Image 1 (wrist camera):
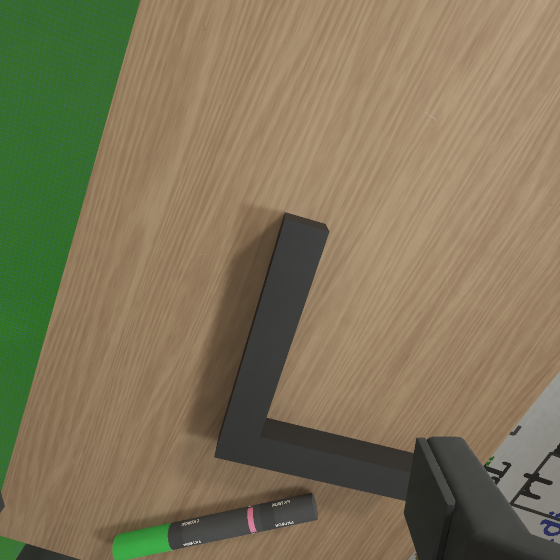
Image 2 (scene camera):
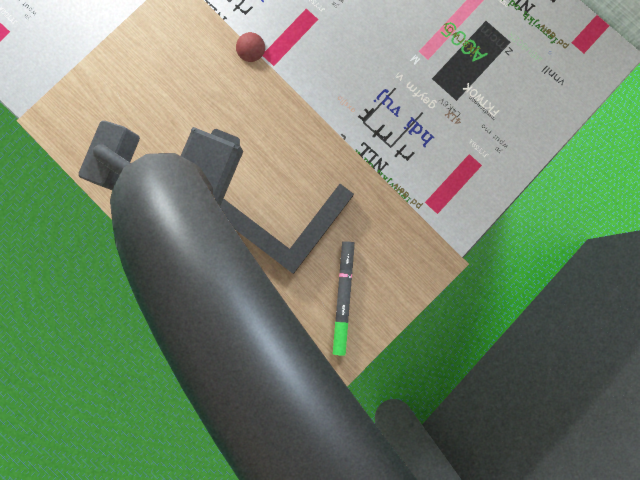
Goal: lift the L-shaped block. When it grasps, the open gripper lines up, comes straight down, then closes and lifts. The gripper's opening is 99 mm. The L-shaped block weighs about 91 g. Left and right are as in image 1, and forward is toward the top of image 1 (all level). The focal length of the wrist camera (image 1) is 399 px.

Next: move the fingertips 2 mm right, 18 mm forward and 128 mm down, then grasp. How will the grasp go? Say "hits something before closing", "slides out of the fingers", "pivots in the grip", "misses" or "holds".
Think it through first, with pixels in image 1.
Open fingertips: (155, 251) and (344, 255)
Their height above the table: 3 mm
Way in: clear.
The fingers overlap it by 15 mm from their tips.
Width at the pads: 23 mm
Once gripped, the pads press on it head-on.
Weight: about 91 g
Center of mass: (296, 396), 84 mm horizontally from the middle of where it's gripped
The pads can hold that.
Answer: holds
